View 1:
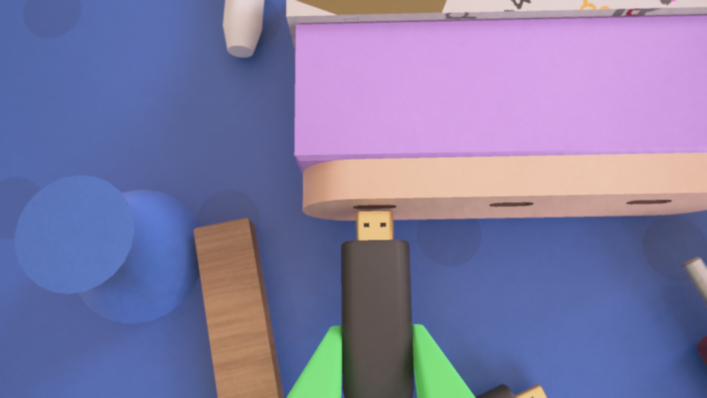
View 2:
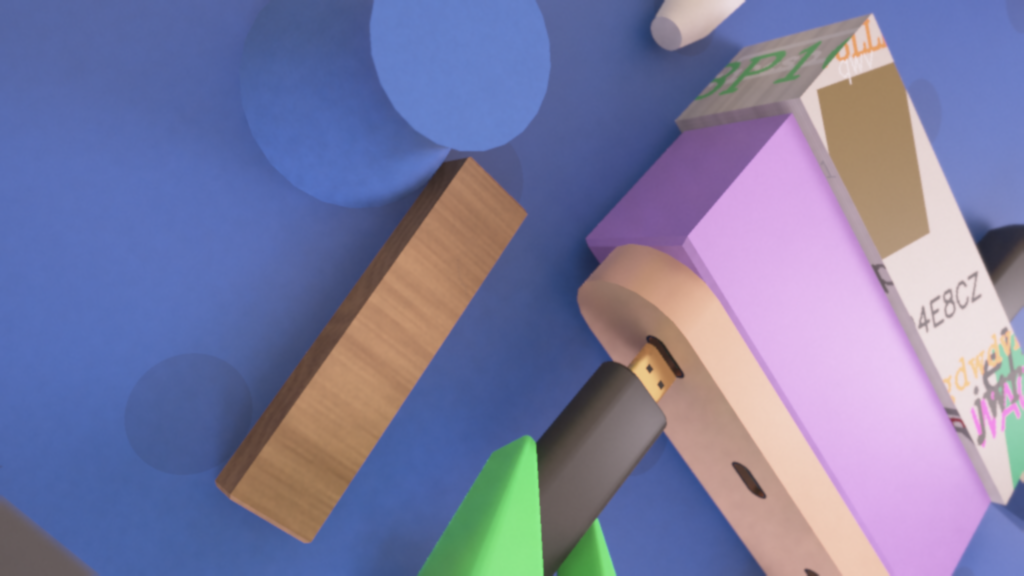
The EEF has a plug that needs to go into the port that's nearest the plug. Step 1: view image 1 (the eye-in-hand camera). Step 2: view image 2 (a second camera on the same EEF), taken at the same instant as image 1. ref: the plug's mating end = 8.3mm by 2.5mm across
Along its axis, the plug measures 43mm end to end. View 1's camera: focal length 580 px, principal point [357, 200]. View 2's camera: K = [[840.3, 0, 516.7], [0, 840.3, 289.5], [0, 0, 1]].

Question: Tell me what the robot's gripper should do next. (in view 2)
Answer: It's lined up and straight, so push it straight in.
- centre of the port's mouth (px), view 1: [374, 206]
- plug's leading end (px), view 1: [374, 211]
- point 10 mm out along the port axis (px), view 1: [375, 251]
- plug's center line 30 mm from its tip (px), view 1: [377, 350]
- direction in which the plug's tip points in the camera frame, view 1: [-0.01, -0.97, 0.23]
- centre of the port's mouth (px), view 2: [665, 357]
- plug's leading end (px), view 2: [661, 361]
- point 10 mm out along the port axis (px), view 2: [629, 402]
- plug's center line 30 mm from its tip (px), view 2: [545, 506]
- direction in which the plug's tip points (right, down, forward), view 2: [0.63, -0.67, 0.39]
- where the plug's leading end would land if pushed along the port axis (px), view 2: [665, 356]
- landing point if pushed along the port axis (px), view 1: [374, 206]
